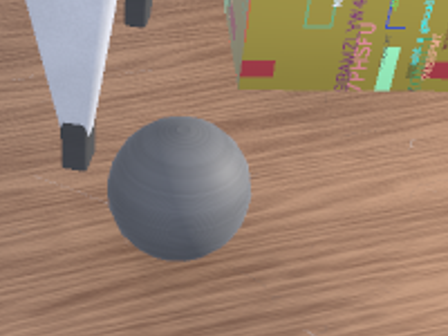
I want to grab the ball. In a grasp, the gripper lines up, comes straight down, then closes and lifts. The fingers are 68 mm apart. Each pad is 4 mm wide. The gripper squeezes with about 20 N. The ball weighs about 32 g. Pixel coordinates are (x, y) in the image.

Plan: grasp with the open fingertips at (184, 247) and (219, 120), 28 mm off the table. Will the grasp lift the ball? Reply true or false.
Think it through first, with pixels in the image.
Way in: clear.
The fingers overlap it by 18 mm from their tips.
Width at the pads: 44 mm
Once gripped, the pads press on it about 15° from head-on.
Weight: about 32 g
Center of mass: (178, 189), 7 mm horizontally from the middle of where it's gripped
The pads can hold that.
Answer: true
